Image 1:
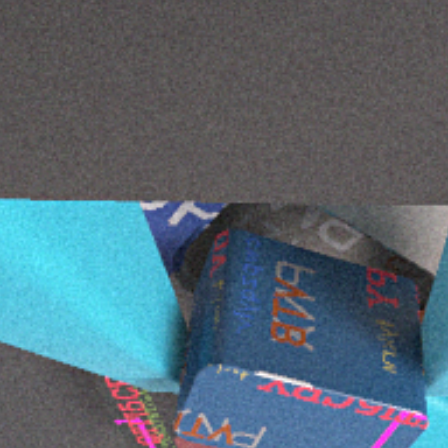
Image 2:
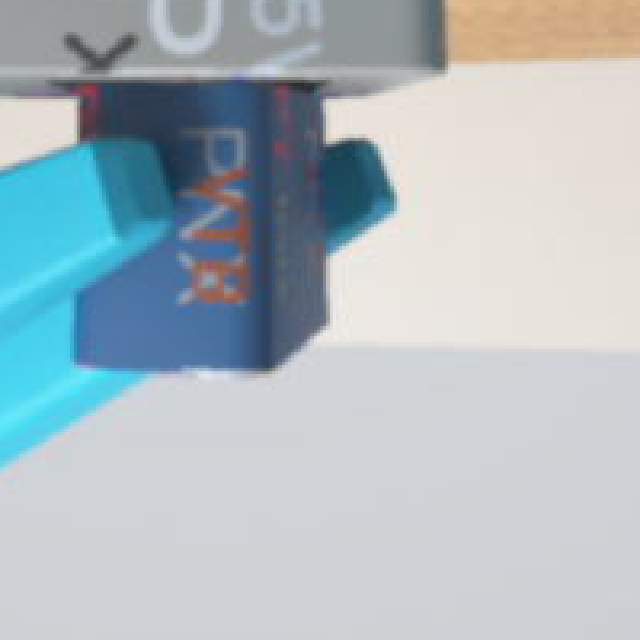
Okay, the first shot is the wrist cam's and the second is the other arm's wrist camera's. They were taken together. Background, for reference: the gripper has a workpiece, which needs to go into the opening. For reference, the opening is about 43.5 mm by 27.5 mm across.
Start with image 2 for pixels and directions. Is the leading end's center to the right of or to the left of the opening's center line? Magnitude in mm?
3 mm right

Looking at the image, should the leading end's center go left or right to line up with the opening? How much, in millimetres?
3 mm left

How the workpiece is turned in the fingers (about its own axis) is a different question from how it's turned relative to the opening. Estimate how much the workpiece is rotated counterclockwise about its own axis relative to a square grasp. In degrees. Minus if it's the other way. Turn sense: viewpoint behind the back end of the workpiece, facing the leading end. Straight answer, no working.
-21

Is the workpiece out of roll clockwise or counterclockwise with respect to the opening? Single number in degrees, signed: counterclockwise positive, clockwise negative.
16

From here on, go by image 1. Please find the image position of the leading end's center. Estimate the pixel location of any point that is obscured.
(304, 294)

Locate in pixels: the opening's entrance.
(312, 285)

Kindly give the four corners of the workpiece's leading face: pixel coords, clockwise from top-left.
(220, 222), (425, 282), (375, 354), (188, 305)

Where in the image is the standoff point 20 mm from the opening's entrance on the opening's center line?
(309, 372)

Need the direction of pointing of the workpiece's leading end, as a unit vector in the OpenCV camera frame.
[0.02, -0.79, 0.62]

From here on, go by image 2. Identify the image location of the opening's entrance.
(190, 88)

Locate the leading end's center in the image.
(212, 89)

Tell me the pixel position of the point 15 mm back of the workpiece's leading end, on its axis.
(212, 216)

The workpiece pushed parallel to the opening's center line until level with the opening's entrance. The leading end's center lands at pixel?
(212, 88)

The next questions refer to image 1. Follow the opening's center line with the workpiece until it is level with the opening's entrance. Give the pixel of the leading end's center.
(304, 293)
